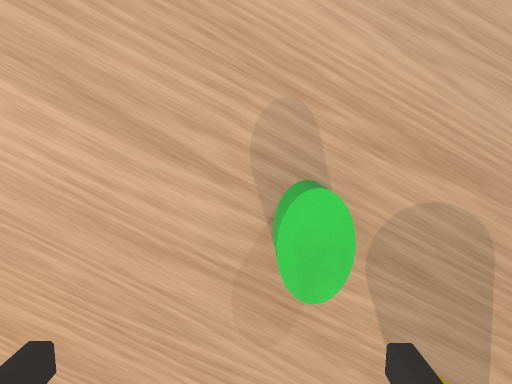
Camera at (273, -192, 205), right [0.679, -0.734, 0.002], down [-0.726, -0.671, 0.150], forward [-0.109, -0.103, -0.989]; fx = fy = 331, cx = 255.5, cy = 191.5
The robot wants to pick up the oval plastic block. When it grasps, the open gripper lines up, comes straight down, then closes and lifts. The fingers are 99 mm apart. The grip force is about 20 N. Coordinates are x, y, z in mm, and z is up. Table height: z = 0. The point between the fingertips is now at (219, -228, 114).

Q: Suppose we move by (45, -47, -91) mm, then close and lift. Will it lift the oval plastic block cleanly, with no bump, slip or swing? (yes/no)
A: yes

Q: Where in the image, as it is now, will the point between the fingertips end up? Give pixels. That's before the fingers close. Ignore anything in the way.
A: (350, 253)

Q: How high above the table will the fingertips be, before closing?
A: 23 mm
